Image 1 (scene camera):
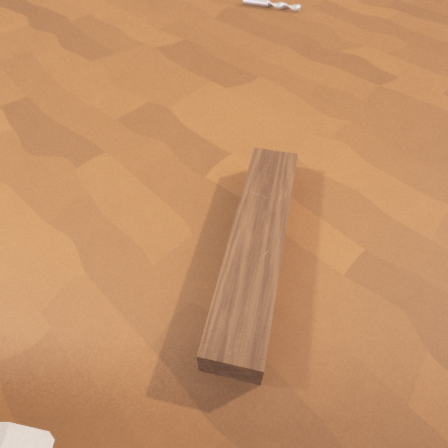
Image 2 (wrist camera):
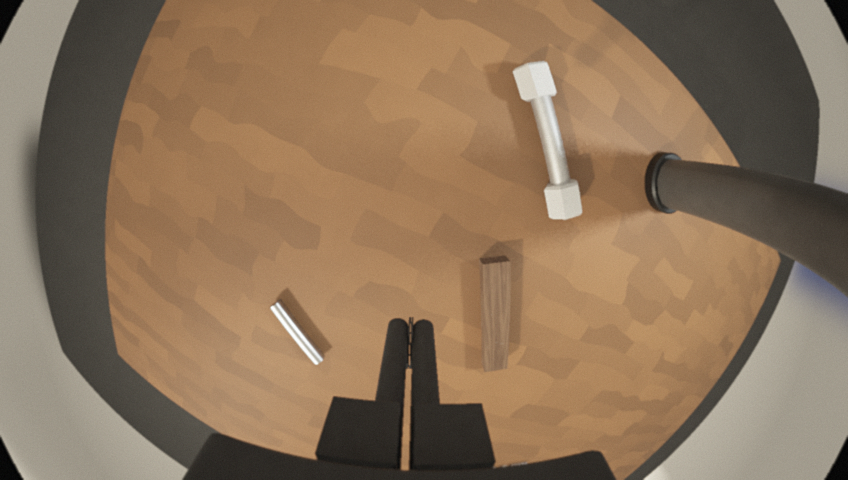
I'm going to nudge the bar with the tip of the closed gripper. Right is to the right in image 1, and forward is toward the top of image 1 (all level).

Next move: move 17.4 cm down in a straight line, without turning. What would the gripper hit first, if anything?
Nothing
